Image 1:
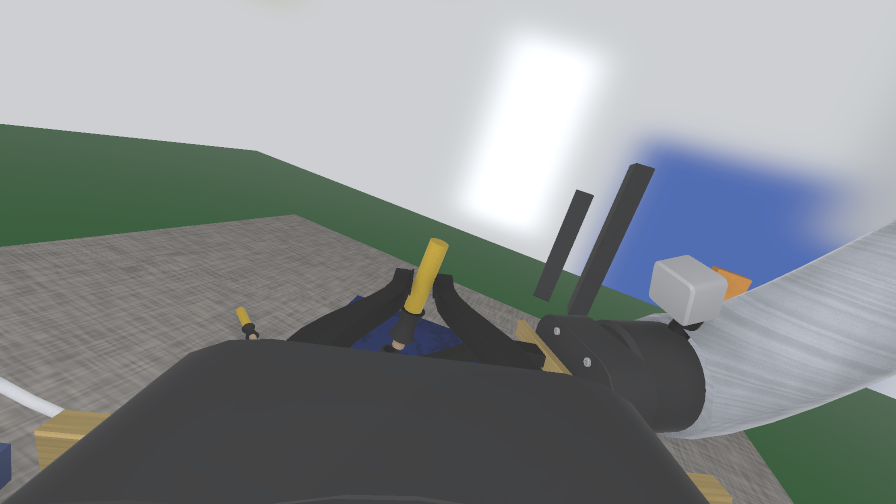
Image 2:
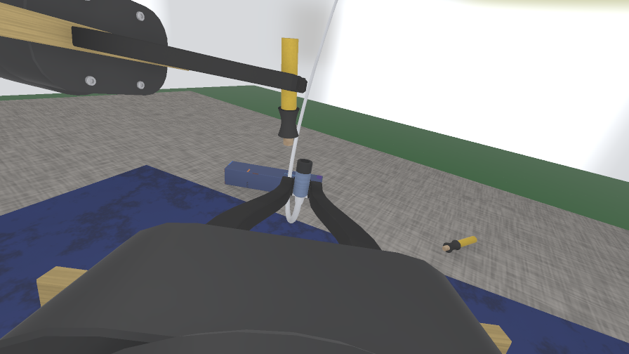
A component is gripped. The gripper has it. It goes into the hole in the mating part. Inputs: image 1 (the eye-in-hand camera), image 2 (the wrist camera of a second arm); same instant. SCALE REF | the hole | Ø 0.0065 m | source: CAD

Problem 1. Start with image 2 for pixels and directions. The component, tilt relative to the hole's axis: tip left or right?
Right

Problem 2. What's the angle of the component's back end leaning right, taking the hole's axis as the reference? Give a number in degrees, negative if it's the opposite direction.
-5

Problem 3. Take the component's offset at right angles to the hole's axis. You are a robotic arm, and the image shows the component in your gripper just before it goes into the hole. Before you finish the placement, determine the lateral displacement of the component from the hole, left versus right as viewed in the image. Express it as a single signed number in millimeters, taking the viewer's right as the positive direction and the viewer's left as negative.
-11.9 mm

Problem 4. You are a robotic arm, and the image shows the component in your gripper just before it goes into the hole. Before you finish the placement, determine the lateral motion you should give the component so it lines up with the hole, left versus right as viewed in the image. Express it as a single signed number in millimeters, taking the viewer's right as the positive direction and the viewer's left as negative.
+11.9 mm

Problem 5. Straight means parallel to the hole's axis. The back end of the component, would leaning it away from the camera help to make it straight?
Yes

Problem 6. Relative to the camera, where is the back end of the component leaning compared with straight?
Toward the camera

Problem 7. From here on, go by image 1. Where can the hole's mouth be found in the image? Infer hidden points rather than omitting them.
(389, 349)

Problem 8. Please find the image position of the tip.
(397, 345)

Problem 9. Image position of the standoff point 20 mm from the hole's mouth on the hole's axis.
(396, 315)

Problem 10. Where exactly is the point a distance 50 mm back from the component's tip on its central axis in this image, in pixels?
(433, 256)

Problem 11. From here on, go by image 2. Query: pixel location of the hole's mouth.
(305, 161)

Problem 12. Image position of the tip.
(288, 144)

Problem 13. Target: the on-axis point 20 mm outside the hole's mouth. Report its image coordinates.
(309, 130)

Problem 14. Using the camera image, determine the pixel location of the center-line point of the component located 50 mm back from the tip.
(289, 54)

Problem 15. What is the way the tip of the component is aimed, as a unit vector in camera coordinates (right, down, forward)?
[-0.07, 0.87, 0.49]

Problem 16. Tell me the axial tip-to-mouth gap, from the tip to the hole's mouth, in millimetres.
9.6 mm

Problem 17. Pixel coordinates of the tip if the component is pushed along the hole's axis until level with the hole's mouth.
(286, 158)

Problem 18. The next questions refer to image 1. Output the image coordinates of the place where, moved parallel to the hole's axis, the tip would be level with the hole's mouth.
(394, 362)
